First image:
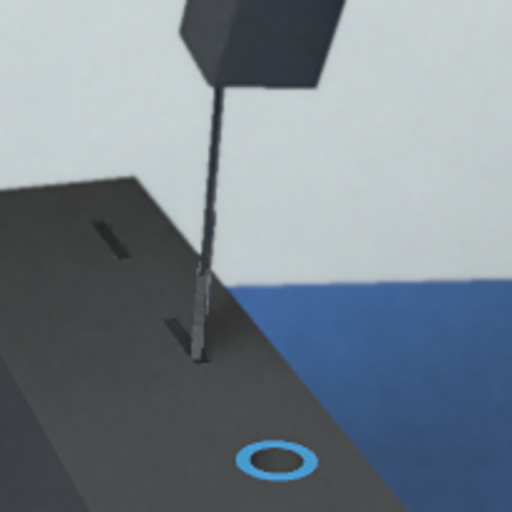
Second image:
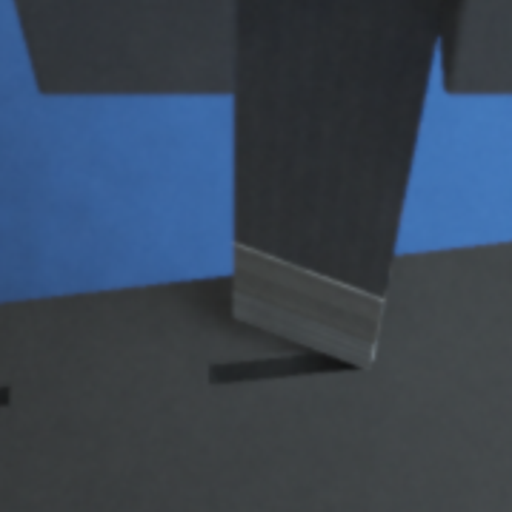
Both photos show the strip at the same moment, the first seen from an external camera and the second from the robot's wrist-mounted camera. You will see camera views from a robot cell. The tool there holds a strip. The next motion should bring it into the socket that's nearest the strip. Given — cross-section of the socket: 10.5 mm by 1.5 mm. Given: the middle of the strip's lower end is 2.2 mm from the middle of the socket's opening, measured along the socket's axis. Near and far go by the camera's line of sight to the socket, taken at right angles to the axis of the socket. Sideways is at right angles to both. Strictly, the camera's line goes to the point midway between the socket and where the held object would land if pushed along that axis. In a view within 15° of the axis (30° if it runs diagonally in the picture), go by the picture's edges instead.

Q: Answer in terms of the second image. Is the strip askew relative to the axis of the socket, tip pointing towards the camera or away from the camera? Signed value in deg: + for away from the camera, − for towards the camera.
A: 7

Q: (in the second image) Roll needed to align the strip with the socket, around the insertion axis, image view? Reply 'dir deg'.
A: ccw 23

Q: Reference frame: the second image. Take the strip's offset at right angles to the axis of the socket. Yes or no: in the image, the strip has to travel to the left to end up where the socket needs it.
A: Yes
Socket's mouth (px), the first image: (186, 338)
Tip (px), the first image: (200, 325)
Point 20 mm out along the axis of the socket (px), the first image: (190, 144)
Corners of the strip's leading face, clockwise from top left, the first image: (200, 293), (209, 294), (200, 359), (190, 358)
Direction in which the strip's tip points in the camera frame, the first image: [-0.05, 0.74, 0.67]
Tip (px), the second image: (302, 337)
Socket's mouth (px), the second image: (281, 364)
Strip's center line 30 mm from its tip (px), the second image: (328, 70)
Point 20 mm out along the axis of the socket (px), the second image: (207, 209)
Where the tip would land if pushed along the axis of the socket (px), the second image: (309, 352)
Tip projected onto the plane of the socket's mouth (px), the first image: (199, 346)
